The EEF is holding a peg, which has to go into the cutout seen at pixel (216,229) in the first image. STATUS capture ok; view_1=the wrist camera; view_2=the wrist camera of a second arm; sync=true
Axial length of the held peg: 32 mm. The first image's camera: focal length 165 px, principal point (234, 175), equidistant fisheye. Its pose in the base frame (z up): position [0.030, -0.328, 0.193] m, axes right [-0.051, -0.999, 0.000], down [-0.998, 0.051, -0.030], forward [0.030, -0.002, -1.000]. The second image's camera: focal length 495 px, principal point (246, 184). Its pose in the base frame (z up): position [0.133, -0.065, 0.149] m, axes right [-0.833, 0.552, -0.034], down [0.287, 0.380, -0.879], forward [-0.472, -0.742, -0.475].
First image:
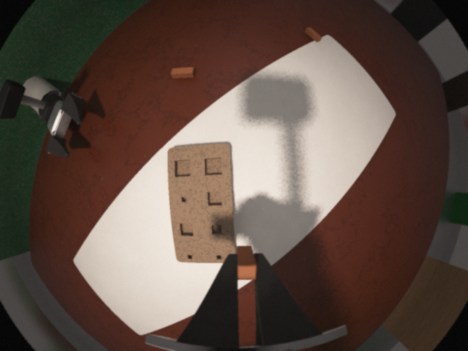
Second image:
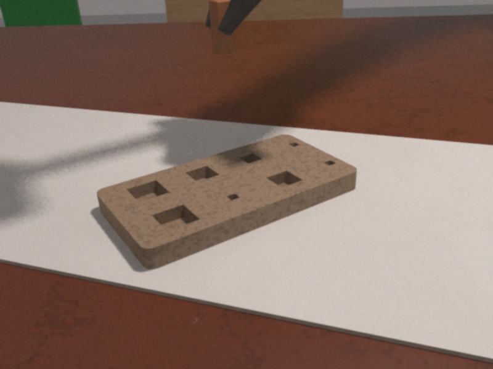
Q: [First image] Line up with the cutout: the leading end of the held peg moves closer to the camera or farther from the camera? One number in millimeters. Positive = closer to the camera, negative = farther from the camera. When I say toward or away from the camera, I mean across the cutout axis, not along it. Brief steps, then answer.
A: The first image: tip at (244, 251), cutout at (216, 229)
The second image: tip at (224, 53), cutout at (250, 158)
Let g be the gap along the axis, d the offset away from the first image's camera, and s the offset to the right in the first image
s ≈ 26.9 mm
In the first image it looks 9.9 mm out along the axis: 0.31 g + 0.93 d - 0.22 s = 9.9
In the second image it looks 65.9 mm out along the axis: 0.9 g + 0.18 d + 0.39 s = 65.9
Solving: g = 62.3 mm, d = -3.8 mm
Answer: -3.8
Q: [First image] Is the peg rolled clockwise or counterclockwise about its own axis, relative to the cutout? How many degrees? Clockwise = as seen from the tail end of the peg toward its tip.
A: clockwise, 3°
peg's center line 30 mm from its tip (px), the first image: (246, 271)
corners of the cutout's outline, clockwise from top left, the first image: (211, 225), (221, 224), (221, 234), (212, 234)
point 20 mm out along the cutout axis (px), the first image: (214, 235)
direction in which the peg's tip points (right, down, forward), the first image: [0.00, 0.03, 1.00]
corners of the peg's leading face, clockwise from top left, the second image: (213, 53), (227, 51), (234, 54), (220, 56)
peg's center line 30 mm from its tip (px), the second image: (221, 3)
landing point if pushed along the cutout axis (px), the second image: (229, 144)
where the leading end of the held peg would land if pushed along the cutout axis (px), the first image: (240, 229)
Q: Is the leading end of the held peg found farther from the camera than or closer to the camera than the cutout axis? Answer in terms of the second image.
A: farther
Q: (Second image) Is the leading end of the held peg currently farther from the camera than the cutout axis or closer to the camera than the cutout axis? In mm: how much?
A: farther, 23.4 mm
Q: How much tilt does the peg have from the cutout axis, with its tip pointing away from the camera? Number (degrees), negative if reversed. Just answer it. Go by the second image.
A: 0
